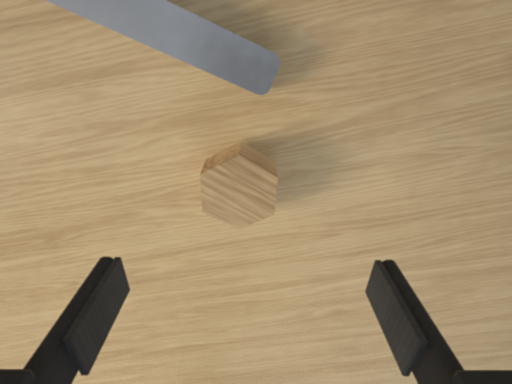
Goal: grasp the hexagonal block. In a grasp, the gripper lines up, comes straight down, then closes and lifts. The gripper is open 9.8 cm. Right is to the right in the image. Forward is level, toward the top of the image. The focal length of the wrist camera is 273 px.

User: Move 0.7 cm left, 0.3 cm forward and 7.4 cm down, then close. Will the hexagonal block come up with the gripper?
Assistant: Yes

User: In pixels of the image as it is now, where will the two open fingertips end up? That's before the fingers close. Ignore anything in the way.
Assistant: (161, 182) and (316, 184)

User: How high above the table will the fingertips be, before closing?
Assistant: 1.1 cm

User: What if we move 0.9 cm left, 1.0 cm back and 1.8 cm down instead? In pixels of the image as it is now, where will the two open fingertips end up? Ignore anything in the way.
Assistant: (126, 260) and (332, 262)
